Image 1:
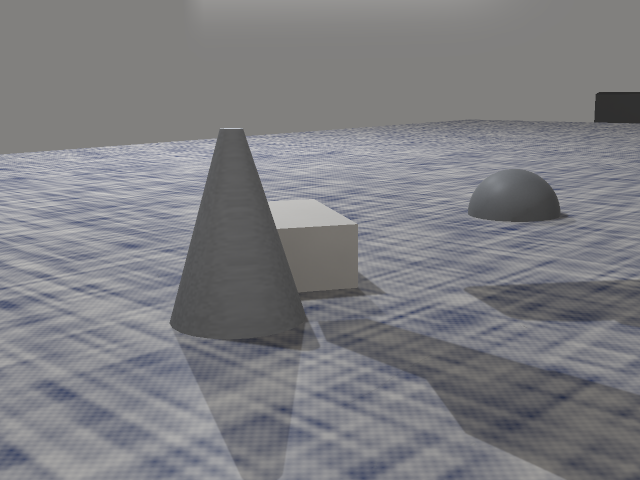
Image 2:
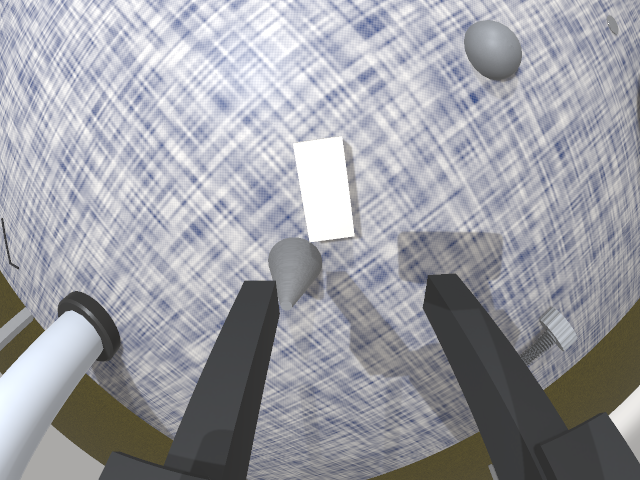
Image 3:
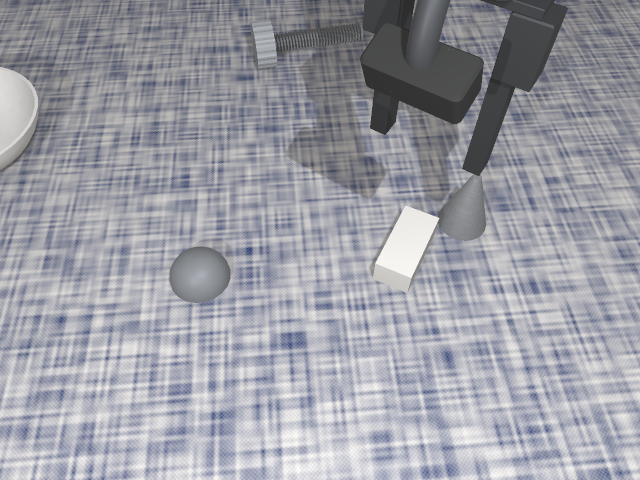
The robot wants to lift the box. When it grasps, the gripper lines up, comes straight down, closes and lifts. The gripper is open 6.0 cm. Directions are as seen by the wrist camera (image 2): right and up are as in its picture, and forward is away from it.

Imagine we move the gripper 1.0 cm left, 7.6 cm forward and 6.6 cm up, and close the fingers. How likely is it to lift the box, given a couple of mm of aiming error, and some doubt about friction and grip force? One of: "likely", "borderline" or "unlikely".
likely

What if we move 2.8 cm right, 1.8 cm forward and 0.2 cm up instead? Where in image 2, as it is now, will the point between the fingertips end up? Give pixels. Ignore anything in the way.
[406, 281]

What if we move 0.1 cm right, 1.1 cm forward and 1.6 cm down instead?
[352, 324]
